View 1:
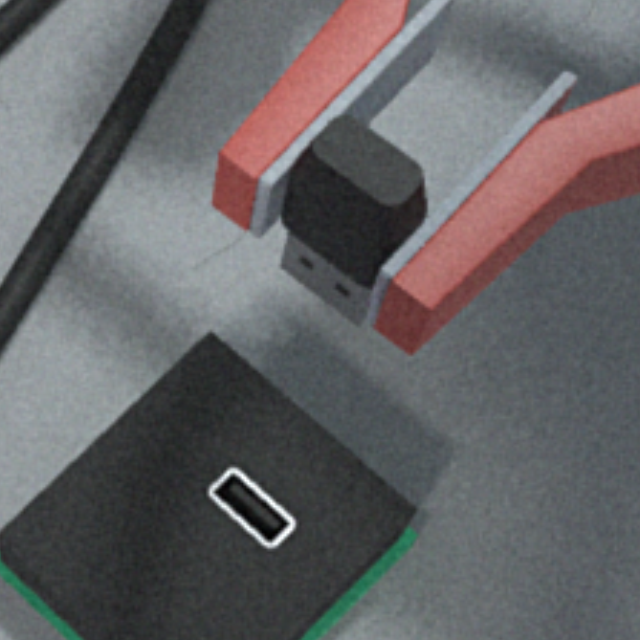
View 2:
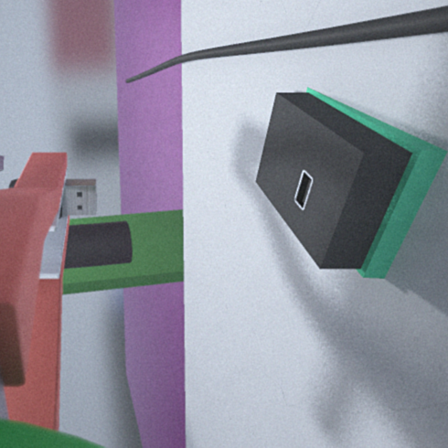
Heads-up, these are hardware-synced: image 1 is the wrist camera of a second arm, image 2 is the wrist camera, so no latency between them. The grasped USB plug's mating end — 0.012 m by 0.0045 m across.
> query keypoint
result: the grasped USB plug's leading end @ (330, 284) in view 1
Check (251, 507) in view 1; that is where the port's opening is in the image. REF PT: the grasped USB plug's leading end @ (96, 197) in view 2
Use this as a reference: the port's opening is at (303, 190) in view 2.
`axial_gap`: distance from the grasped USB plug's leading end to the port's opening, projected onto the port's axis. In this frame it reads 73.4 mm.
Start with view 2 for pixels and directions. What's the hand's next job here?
Turn the grasped USB plug 3° clockwise, as seen from its back end. Shift the grasped USB plug 2 mm toward the top of the picture and 3 mm away from the viewer. Then guide it straight in.
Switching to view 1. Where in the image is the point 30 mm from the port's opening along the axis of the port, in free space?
(270, 439)
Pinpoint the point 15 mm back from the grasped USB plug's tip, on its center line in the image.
(348, 224)
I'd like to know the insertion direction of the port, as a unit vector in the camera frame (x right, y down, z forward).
[0.07, 0.33, 0.94]
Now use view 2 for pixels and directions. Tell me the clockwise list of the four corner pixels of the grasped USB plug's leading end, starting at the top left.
(96, 178), (96, 207), (96, 215), (96, 185)
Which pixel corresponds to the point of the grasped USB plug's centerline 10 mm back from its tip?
(67, 197)
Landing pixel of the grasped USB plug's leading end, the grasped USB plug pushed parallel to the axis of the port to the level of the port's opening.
(310, 197)
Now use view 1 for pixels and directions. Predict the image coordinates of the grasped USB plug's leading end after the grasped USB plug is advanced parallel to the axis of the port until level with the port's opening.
(268, 490)
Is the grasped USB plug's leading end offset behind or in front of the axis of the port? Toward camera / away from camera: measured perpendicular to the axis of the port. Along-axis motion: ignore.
Behind
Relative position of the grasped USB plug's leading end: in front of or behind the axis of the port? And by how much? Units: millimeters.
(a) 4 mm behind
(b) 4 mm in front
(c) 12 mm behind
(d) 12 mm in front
a
